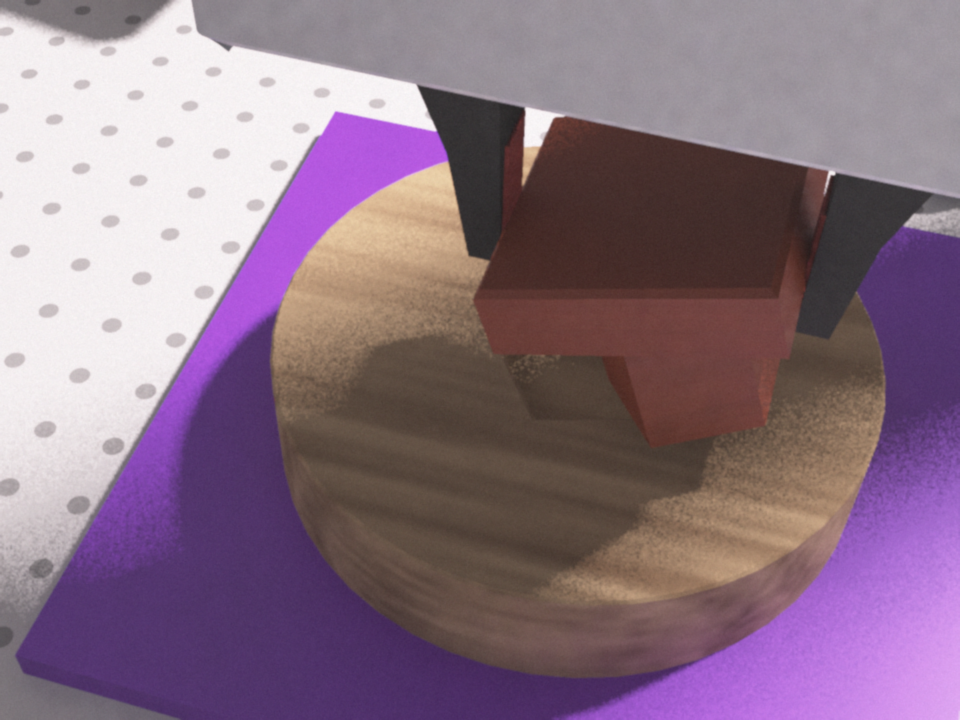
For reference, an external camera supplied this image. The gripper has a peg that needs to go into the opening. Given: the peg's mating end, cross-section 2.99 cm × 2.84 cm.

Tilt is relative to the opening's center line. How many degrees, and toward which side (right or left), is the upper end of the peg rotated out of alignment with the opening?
18° to the left

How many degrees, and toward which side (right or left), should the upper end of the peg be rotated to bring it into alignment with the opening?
18° to the right

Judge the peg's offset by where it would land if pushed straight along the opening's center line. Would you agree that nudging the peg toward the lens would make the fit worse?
Yes

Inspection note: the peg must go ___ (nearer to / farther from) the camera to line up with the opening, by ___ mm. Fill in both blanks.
Farther from, 8.9 mm

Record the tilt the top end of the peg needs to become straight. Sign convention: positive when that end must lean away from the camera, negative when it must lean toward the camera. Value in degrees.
-2°

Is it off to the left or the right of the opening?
right
